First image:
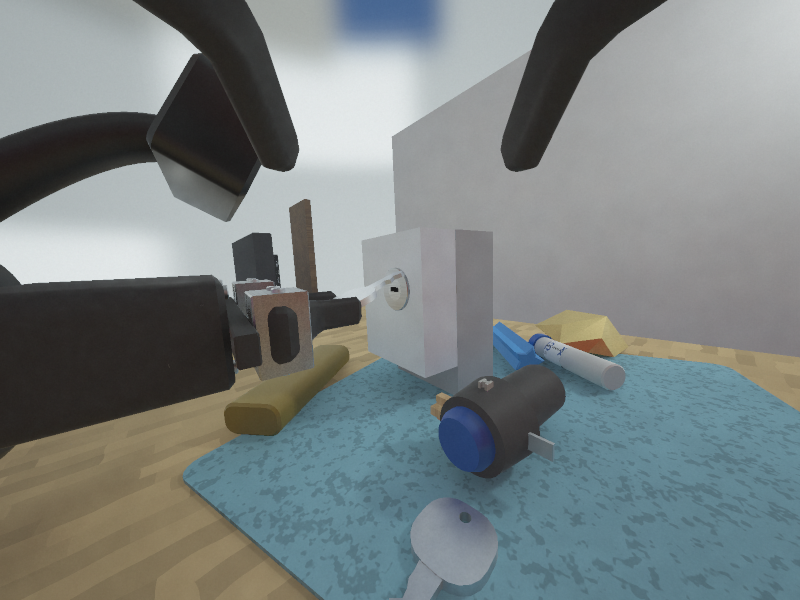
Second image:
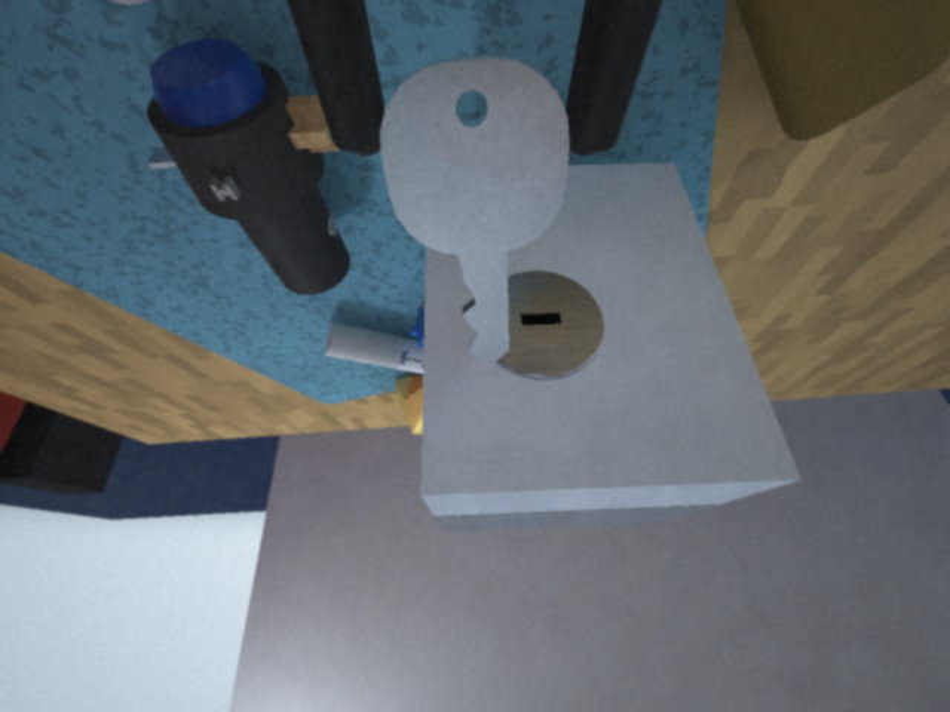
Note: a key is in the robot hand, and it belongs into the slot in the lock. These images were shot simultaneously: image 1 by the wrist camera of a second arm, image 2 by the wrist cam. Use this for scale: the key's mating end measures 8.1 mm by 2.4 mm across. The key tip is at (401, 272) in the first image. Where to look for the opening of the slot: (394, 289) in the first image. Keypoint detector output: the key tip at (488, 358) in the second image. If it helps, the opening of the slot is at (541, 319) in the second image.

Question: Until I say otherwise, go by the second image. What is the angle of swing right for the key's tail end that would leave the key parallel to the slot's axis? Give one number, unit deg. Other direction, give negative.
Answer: +8

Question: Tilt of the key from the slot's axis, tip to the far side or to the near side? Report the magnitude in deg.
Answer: 19° to the near side

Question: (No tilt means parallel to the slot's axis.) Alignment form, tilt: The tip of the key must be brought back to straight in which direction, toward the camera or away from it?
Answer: The tip must be brought back 19° away from the camera.

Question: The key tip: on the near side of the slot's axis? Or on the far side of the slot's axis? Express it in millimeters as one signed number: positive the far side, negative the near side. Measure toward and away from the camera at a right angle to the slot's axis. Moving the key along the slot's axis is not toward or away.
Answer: -13.0

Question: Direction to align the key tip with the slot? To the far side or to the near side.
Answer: Far side
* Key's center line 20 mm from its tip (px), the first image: (375, 286)
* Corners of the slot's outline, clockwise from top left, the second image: (520, 314), (560, 312), (562, 324), (521, 325)
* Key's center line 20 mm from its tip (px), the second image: (482, 269)
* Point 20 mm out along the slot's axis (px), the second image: (557, 255)
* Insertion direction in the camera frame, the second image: [0.00, 0.47, 0.88]
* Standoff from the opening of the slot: 2.7 mm
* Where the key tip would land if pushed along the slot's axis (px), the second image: (487, 364)
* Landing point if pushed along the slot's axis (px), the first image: (405, 272)
